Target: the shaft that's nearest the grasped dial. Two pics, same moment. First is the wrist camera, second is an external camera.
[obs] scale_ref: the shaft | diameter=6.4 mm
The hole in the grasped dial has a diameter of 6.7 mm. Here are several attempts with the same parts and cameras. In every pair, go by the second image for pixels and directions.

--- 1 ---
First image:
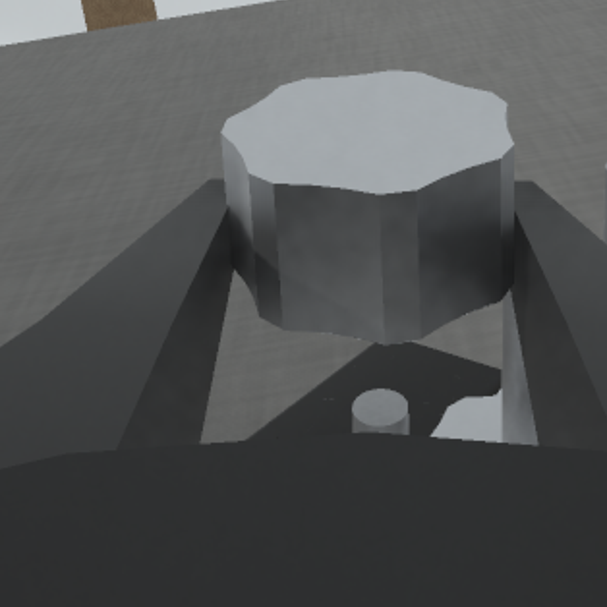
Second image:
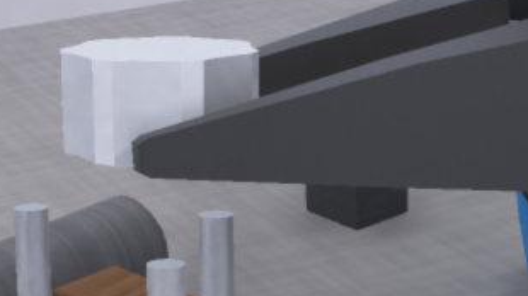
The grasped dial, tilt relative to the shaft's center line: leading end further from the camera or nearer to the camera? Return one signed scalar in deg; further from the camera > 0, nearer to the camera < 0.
0.3

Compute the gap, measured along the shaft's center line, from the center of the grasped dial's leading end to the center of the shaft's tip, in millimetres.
19

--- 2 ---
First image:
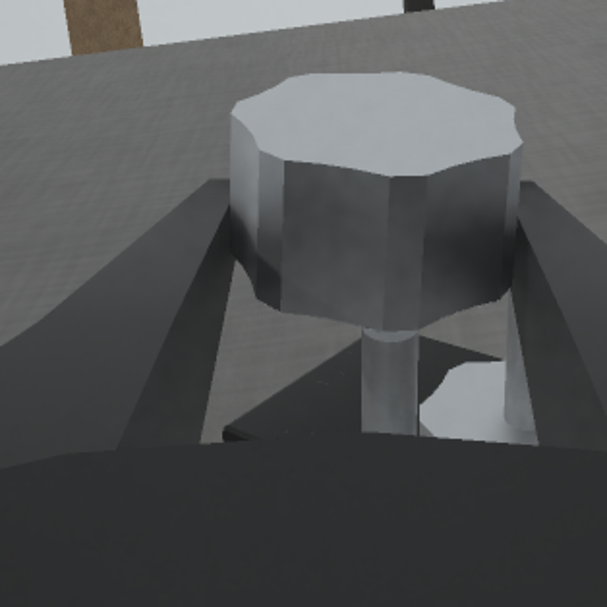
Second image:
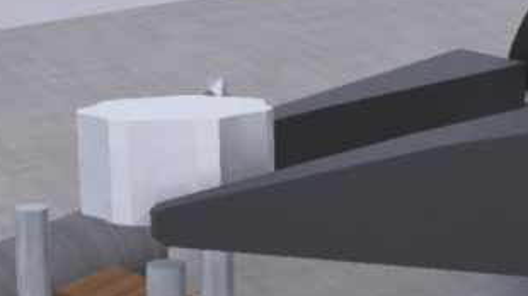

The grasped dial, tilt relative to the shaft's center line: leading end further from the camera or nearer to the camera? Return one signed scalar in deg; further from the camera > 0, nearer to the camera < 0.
-1.9

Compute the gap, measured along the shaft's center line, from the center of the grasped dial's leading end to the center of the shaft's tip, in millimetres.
10

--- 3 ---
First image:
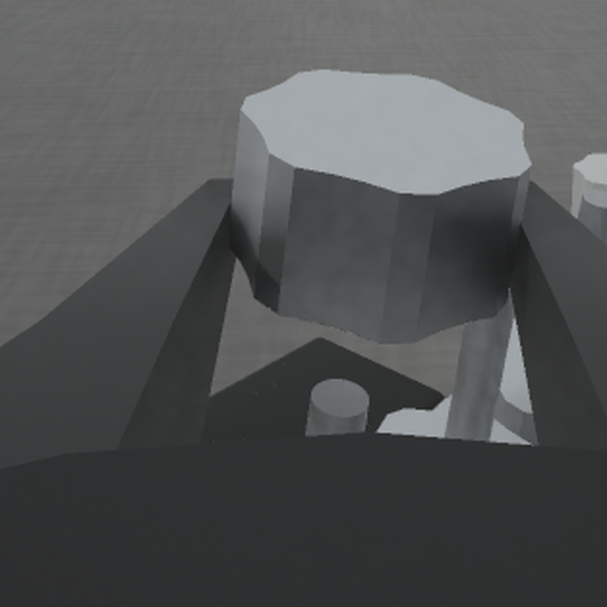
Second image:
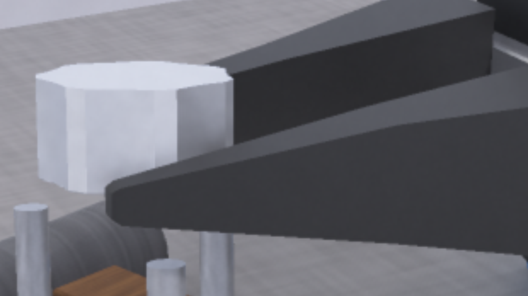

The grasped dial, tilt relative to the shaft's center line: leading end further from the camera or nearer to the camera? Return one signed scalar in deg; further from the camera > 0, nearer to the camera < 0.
0.5

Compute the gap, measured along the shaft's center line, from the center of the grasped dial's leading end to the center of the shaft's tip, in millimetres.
15

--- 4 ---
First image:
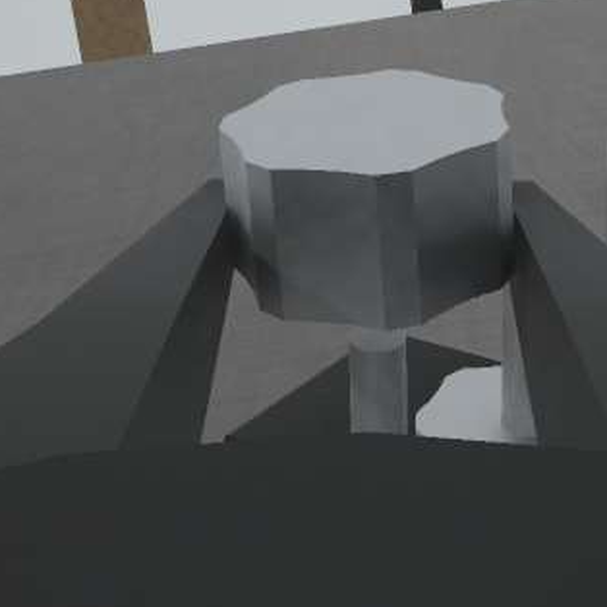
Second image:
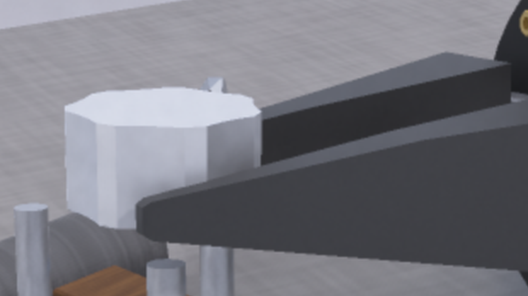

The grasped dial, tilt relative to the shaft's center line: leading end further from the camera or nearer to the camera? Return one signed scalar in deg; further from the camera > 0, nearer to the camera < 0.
2.6

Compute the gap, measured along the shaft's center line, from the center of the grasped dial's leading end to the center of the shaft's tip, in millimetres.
10

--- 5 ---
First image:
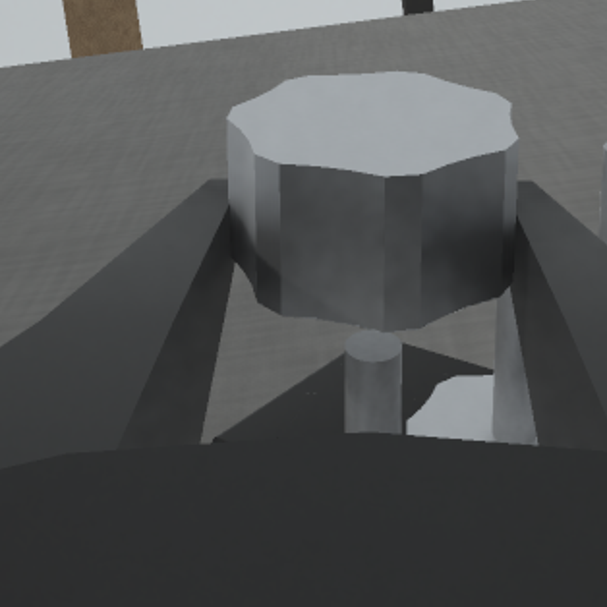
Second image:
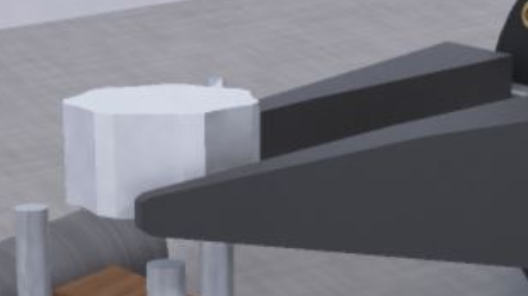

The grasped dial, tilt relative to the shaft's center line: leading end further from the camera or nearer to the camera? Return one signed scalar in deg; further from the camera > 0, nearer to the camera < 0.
0.0

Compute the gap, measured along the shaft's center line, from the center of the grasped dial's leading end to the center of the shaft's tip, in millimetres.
11
